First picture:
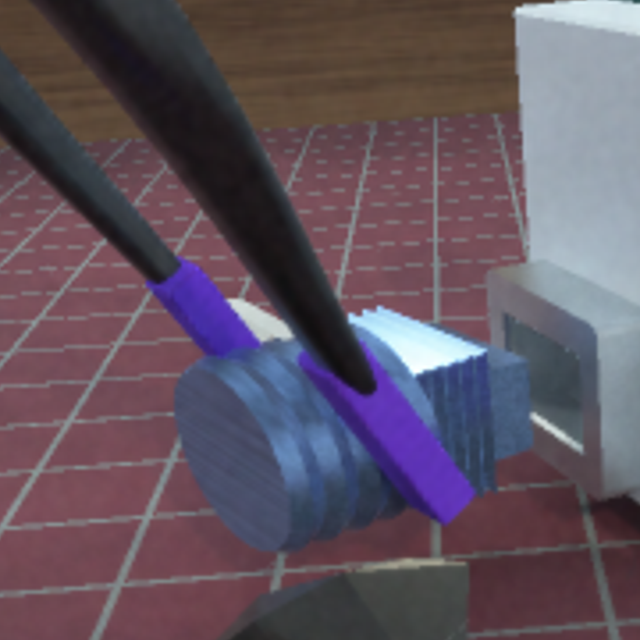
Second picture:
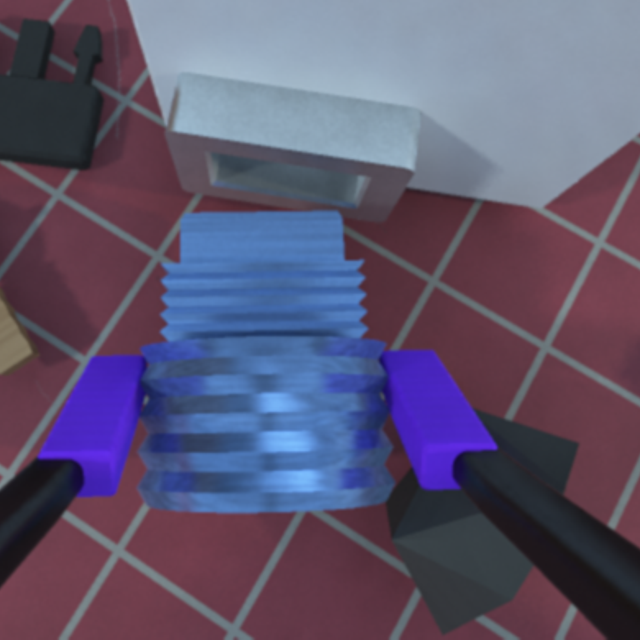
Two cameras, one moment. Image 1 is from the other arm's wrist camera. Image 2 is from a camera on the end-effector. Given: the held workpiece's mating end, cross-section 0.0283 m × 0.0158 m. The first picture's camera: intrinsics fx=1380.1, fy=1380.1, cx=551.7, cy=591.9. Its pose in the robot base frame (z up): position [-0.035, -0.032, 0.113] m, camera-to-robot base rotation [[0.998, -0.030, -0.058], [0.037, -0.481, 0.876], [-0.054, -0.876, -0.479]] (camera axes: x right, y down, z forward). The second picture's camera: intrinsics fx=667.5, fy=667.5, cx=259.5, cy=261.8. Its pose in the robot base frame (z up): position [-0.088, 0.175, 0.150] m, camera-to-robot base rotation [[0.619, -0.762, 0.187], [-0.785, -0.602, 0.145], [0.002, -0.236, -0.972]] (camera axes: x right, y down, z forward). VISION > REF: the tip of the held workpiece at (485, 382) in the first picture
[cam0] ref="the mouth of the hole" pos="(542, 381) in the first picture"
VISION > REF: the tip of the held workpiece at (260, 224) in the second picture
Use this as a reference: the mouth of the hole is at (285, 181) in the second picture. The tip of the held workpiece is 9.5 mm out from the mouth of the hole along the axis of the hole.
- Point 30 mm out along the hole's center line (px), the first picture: (382, 416)
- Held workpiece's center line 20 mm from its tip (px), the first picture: (387, 411)
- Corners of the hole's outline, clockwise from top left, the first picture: (504, 316), (577, 359), (581, 450), (510, 400)
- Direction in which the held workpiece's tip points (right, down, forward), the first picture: [0.79, -0.33, 0.51]
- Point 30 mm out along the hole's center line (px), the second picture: (259, 335)
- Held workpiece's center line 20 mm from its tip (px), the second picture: (263, 330)
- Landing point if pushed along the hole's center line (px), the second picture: (269, 177)
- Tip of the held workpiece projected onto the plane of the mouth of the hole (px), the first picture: (533, 371)
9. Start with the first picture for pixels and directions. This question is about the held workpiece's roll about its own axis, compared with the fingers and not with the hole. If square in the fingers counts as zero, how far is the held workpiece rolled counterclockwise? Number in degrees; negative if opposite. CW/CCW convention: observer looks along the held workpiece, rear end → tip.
0
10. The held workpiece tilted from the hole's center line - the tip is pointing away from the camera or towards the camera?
Away
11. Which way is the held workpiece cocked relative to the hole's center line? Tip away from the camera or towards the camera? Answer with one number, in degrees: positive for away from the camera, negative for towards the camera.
10
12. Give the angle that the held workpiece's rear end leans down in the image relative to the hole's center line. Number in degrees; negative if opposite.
4
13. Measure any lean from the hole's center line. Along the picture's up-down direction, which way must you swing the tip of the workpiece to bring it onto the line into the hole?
Downward
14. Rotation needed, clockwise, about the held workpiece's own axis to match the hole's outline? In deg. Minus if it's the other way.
-1
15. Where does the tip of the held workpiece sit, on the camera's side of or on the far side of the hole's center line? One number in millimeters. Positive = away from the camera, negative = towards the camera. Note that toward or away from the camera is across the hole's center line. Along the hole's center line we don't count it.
2.7
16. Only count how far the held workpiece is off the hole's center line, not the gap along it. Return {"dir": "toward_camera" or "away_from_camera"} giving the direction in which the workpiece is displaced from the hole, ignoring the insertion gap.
{"dir": "away_from_camera"}
